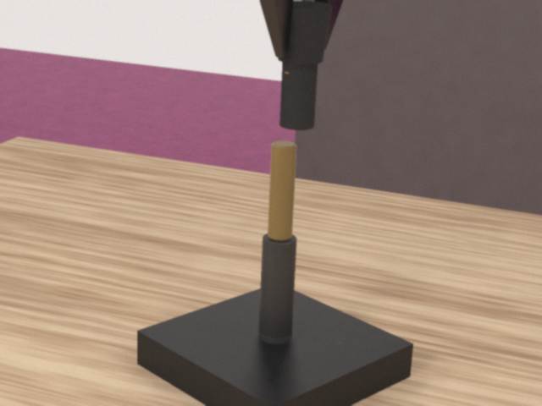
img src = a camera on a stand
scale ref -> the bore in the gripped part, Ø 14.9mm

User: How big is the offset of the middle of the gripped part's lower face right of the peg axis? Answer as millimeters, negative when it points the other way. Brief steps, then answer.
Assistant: Lower end at [296, 125], peg at [284, 143]
Gap along the axis ≈ 11.2 mm
Pushed straight on, it lands at [295, 144]
Its miss has a component of 11.8 px right
Scale that way ≈ 1.75 px/mm
Offset = 11.8 / 1.75 = 6.7 mm
Answer: 6.7
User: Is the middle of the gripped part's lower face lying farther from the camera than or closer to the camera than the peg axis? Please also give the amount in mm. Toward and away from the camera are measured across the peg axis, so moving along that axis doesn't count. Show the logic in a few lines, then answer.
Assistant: Lower end at [296, 125], peg at [284, 143]
Gap along the axis ≈ 11.2 mm
Pushed straight on, it lands at [295, 144]
Its miss has a component of 0.8 px closer to the camera
Scale that way ≈ 0.47 px/mm
Offset = 0.8 / 0.47 = 1.7 mm
Answer: closer, 1.7 mm
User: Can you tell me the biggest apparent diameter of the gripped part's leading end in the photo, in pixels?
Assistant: 35 px
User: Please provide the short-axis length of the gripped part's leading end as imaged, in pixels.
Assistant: 9 px
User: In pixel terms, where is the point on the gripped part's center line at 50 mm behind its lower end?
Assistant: [301, 38]
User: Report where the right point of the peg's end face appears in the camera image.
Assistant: [294, 144]
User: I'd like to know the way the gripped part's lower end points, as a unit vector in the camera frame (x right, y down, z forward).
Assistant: [-0.04, 0.95, 0.32]
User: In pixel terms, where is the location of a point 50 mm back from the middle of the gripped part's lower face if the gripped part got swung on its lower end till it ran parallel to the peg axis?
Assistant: [301, 38]
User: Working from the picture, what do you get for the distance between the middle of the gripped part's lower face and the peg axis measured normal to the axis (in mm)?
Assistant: 6.9 mm
